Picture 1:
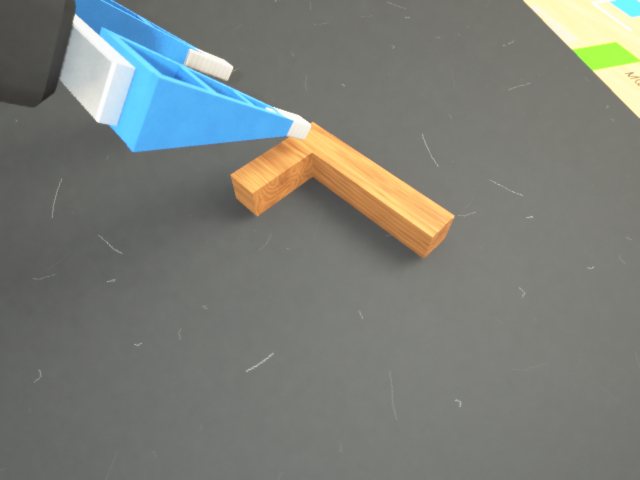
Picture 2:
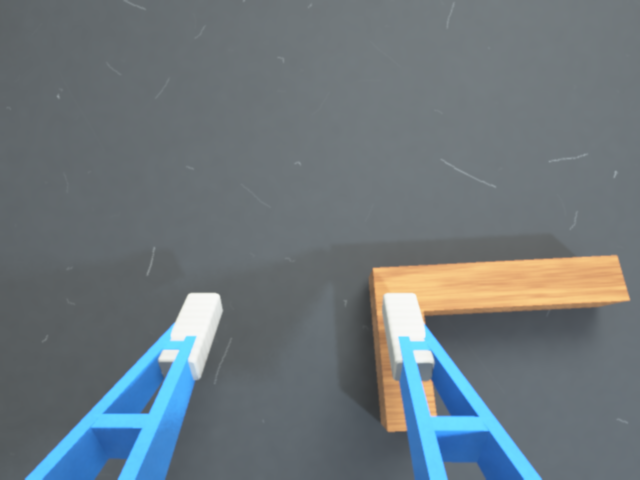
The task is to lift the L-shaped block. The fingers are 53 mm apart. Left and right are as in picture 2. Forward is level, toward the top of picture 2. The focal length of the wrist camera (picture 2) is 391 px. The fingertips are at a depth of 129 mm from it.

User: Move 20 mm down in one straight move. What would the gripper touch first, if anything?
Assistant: The L-shaped block

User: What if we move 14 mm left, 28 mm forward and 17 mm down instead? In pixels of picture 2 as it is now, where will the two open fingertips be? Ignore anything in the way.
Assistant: [203, 239] and [338, 238]

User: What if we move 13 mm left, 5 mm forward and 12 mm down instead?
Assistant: [196, 294] and [342, 294]
